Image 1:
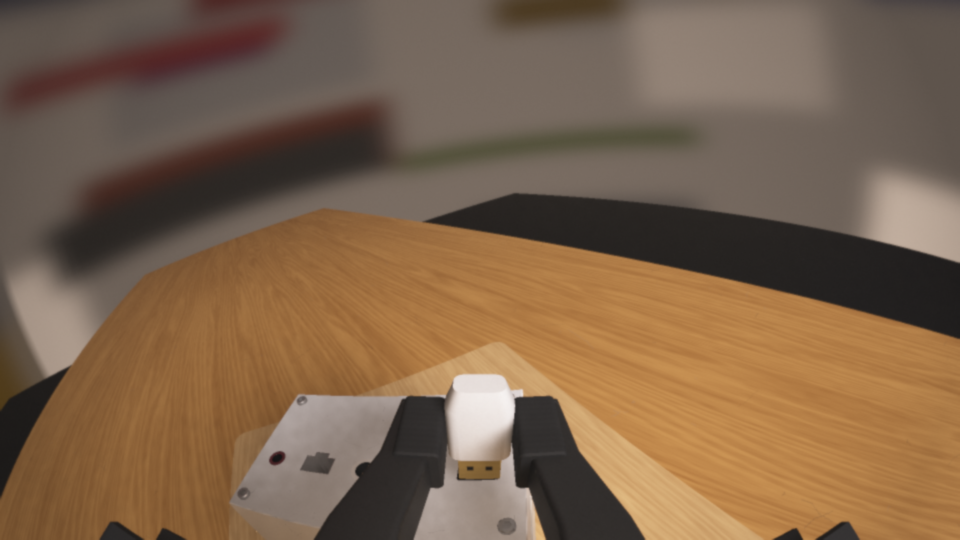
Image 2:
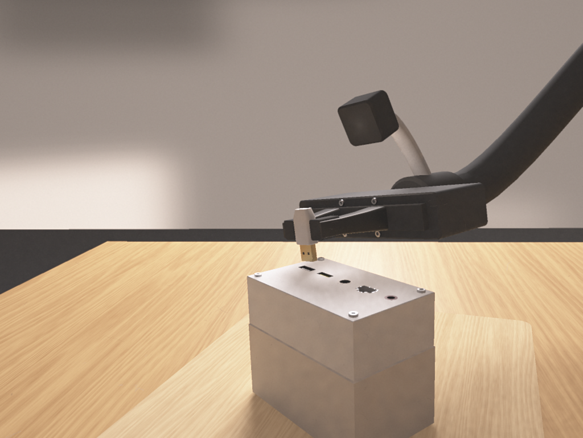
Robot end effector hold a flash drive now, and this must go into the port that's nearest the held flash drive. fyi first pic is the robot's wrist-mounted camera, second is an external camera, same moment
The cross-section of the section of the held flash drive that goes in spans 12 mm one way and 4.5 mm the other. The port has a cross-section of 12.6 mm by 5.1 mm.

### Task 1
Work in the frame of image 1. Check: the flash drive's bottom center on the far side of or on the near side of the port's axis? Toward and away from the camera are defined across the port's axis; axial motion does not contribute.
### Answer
near side
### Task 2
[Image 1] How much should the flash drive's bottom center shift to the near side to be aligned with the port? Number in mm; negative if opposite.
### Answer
-4
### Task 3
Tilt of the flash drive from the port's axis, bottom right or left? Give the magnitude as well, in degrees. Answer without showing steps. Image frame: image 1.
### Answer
left, 8 degrees
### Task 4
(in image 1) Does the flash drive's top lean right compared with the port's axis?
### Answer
yes
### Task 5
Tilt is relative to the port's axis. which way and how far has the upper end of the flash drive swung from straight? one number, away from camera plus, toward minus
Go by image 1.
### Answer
-2°
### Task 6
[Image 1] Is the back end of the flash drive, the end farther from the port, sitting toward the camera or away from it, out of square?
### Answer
Toward the camera
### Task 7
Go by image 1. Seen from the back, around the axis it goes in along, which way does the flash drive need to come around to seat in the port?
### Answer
Clockwise
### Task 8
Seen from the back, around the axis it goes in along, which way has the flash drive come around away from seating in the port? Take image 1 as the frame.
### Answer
Counterclockwise
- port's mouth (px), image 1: (478, 472)
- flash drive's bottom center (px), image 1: (479, 473)
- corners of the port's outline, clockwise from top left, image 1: (459, 467), (498, 465), (498, 478), (457, 479)
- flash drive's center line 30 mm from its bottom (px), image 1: (479, 403)
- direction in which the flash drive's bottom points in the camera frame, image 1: [0.00, 0.93, 0.38]
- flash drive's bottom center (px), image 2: (309, 260)
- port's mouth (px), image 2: (306, 268)
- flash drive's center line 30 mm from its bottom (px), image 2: (304, 218)
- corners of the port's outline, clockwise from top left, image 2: (298, 267), (304, 265), (315, 269), (309, 271)
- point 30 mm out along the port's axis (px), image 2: (305, 226)
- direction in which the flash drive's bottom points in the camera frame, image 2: [0.12, 0.99, 0.07]
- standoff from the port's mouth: 4 mm
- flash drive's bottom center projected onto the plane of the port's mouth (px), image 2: (309, 267)
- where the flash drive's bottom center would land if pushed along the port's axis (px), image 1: (481, 481)
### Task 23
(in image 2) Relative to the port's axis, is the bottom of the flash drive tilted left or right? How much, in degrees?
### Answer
right, 5 degrees
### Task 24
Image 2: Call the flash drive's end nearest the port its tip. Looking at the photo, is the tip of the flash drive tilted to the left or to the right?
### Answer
To the right.
